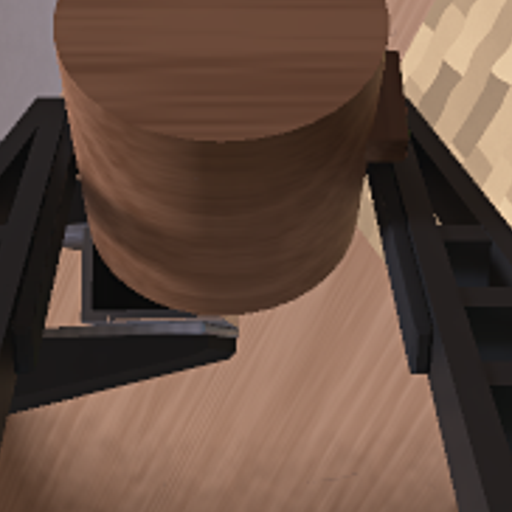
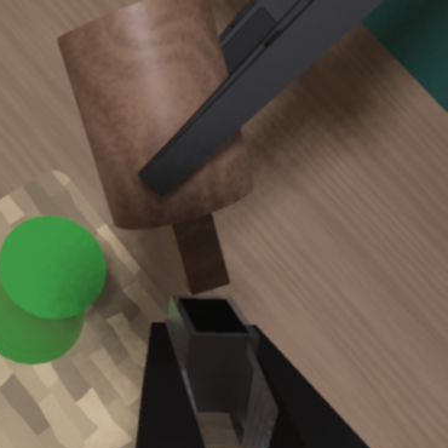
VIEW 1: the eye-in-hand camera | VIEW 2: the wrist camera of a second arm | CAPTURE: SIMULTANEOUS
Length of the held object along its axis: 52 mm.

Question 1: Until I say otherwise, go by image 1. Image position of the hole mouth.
(151, 271)

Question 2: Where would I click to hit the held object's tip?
(223, 268)

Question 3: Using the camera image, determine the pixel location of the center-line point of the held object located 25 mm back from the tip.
(222, 166)

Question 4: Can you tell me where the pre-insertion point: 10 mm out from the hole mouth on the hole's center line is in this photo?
(138, 263)

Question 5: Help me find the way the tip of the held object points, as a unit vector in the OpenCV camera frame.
[0.00, 0.64, 0.77]

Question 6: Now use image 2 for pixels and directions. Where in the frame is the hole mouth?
(212, 314)

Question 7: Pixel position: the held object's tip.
(203, 280)

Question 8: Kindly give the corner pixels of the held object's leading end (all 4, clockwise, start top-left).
(179, 277), (212, 267), (229, 284), (192, 295)

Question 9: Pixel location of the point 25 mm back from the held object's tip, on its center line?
(169, 160)

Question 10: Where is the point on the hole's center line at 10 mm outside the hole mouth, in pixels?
(218, 264)

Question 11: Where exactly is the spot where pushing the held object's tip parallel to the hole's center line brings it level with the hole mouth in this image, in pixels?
(201, 294)

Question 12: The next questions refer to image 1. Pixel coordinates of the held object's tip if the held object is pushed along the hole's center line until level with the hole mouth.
(225, 271)

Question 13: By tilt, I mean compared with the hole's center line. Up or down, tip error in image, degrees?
Down 20°

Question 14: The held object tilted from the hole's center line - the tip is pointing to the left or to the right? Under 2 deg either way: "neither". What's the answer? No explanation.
left
